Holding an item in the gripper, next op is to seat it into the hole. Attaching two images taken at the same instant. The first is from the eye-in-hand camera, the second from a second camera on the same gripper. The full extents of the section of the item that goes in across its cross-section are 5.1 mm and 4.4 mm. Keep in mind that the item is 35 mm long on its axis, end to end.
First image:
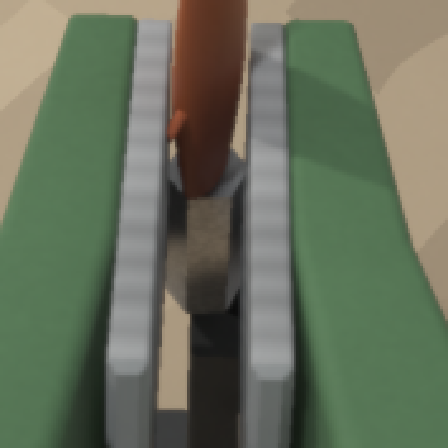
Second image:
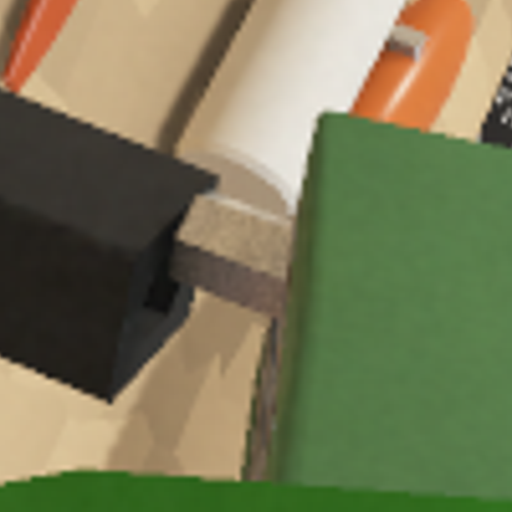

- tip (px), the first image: (202, 286)
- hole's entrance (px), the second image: (164, 288)
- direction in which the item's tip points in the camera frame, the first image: [0.02, 0.60, 0.80]

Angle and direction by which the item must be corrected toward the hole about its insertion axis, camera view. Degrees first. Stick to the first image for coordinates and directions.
24° counterclockwise
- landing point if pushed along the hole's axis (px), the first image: (202, 293)
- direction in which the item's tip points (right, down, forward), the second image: [-0.92, -0.36, 0.17]
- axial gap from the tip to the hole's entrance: 0.8 mm
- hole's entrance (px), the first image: (262, 291)
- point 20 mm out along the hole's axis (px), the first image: (277, 98)
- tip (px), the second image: (189, 234)

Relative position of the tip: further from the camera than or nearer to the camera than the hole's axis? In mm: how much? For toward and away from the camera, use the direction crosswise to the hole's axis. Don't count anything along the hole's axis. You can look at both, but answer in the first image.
nearer, 0.4 mm
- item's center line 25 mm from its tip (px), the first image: (211, 21)

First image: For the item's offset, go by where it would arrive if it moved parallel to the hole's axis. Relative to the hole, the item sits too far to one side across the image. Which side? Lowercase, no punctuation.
left

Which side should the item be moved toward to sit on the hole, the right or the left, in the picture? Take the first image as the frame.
right

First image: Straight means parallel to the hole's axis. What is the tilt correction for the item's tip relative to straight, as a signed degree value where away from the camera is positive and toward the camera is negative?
+2°

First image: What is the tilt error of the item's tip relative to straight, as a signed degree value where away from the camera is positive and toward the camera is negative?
-2°
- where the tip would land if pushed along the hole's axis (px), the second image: (174, 227)
